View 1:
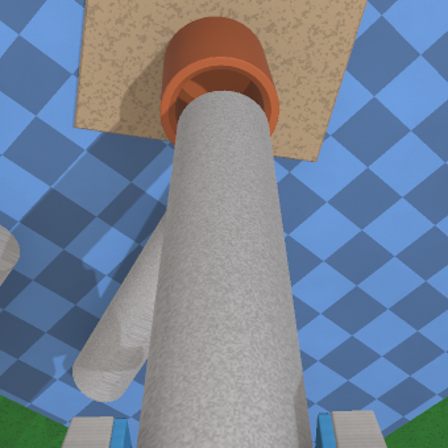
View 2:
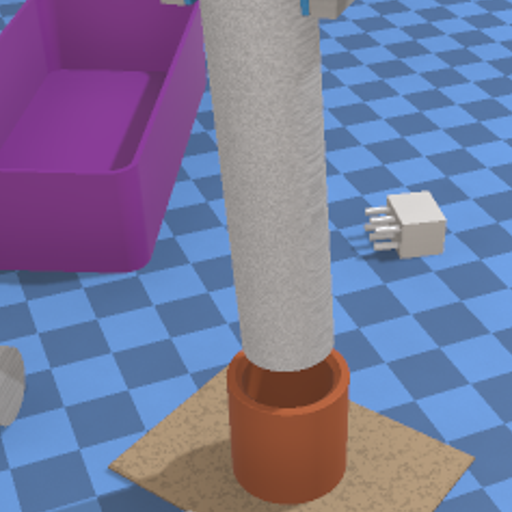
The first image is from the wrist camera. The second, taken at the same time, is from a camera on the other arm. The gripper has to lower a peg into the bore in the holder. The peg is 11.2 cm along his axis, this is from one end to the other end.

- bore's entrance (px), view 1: [220, 113]
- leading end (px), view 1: [223, 132]
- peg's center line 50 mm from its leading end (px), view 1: [223, 243]
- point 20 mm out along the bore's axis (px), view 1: [223, 145]
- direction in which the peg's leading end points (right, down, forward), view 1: [0.00, -0.50, 0.87]
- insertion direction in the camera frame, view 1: [-0.06, -0.48, 0.87]
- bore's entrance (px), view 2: [288, 372]
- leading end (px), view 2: [288, 342]
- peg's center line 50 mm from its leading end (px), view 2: [275, 192]
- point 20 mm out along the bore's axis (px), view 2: [287, 319]
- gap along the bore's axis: 1.20 cm
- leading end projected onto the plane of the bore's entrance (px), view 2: [288, 373]
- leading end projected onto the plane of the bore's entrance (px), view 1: [221, 113]
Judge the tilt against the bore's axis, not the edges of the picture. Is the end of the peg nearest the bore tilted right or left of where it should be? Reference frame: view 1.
right
